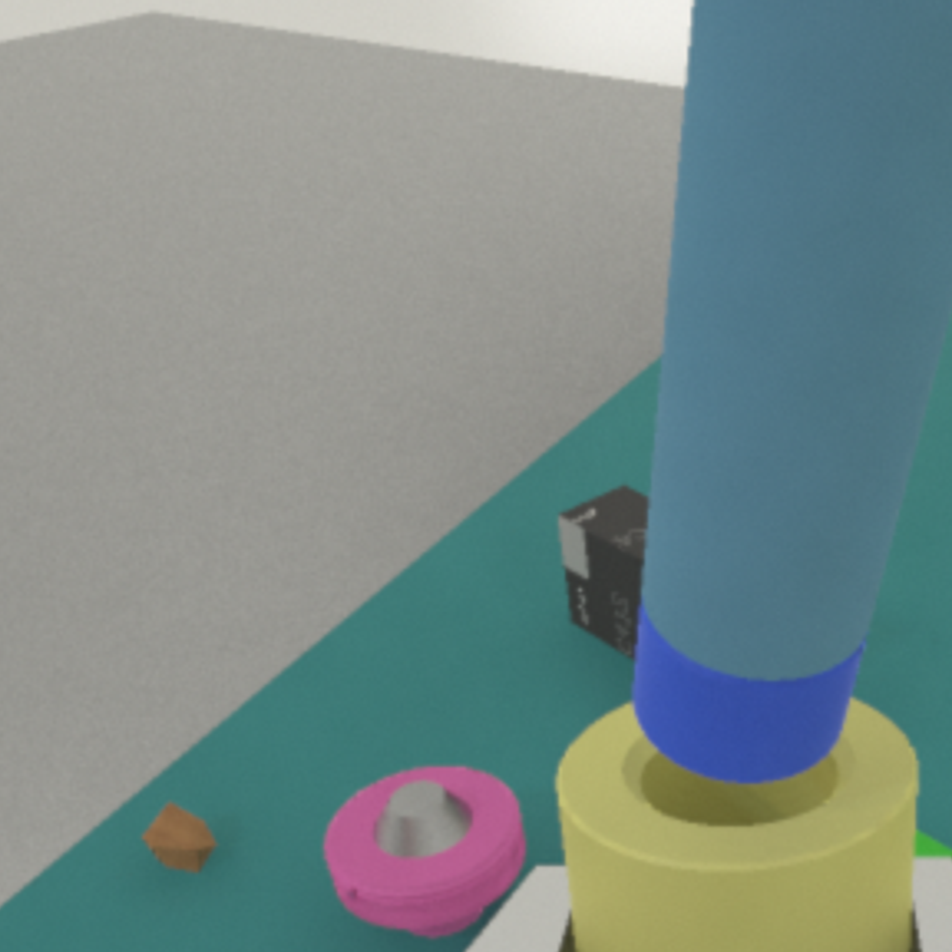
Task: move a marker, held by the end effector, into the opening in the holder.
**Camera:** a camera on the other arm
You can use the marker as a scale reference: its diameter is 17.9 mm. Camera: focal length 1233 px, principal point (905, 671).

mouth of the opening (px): (740, 760)
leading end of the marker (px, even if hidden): (739, 709)
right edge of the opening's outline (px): (838, 756)
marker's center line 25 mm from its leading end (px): (780, 472)
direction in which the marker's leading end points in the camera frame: [-0.21, 0.70, 0.68]
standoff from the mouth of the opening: 8.6 mm
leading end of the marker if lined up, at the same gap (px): (737, 678)
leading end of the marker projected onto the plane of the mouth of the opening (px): (742, 794)
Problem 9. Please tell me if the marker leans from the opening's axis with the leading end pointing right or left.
left
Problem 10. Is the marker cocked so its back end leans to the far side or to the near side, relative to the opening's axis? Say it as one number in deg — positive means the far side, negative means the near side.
-18
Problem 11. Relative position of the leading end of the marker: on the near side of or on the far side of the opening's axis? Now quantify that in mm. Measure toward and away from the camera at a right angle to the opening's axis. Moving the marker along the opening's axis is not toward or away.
5.7 mm to the near side
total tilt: 20°
